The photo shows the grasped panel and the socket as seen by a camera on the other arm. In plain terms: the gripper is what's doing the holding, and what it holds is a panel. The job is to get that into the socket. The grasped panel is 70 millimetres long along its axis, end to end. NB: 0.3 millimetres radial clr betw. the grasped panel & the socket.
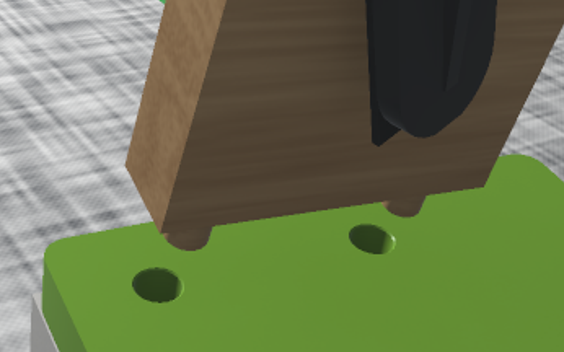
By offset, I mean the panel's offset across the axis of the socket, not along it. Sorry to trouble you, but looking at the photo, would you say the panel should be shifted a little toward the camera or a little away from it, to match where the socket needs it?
away
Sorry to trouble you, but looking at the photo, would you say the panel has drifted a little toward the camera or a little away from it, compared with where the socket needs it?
toward
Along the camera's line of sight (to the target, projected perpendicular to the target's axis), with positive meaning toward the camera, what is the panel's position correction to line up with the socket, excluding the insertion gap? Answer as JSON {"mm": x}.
{"mm": -2}
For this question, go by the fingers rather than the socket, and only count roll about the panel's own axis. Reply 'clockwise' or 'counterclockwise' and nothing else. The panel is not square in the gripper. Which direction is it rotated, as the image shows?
clockwise
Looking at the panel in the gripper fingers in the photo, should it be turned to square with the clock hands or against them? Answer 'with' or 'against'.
against
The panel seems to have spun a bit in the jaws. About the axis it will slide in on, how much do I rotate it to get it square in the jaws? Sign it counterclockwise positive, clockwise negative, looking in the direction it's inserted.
16°
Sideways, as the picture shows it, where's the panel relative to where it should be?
Too far right
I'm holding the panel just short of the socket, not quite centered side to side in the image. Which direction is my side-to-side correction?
Leftward.
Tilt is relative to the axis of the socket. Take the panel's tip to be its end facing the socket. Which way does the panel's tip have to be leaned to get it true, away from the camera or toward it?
Toward
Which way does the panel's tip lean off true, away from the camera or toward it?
Away
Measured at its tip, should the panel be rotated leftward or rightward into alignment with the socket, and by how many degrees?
Rightward, 8°
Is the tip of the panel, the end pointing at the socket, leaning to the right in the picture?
No
